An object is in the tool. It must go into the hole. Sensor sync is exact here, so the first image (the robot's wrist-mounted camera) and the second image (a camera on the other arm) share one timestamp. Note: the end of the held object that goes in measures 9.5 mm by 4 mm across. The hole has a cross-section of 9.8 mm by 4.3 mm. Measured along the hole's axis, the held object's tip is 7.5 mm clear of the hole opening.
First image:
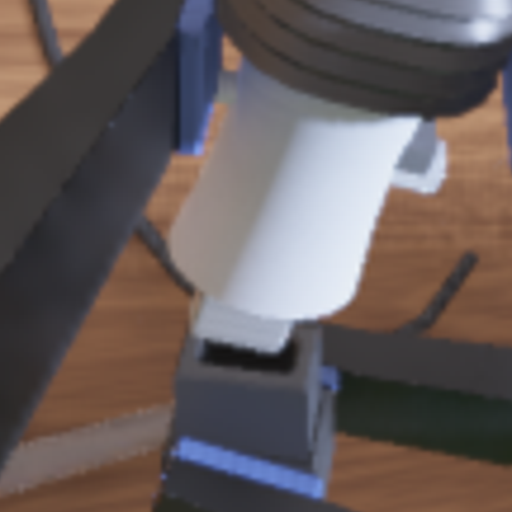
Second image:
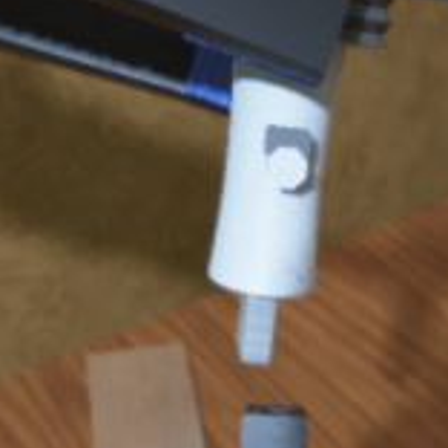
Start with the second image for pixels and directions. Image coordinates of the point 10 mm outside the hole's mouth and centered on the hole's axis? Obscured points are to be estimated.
(280, 335)
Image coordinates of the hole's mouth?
(275, 408)
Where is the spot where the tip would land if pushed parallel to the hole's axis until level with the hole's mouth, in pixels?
(249, 406)
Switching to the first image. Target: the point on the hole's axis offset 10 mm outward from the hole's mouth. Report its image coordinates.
(247, 284)
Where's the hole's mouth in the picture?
(248, 349)
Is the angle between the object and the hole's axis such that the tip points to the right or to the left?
Left
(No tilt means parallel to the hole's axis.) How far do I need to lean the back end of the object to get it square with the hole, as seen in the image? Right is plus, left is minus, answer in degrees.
-16°
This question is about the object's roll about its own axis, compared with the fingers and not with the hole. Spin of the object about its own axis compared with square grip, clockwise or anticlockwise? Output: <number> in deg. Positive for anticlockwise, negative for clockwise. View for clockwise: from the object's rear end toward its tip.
3
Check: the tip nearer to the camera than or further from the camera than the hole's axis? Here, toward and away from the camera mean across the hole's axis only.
Nearer
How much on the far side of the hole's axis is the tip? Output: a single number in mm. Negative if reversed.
-3
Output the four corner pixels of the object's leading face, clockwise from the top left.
(192, 304), (279, 322), (277, 353), (189, 334)
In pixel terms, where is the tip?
(234, 328)
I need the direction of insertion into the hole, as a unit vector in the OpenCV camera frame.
[-0.03, 0.83, 0.56]
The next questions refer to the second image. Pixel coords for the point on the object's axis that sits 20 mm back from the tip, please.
(270, 206)
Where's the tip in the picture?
(252, 352)
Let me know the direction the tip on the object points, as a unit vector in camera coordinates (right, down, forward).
[-0.12, 0.94, 0.33]
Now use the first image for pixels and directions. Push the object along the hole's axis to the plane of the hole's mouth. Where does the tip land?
(236, 377)
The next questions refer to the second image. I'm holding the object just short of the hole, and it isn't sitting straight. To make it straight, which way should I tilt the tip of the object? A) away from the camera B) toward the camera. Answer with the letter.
B
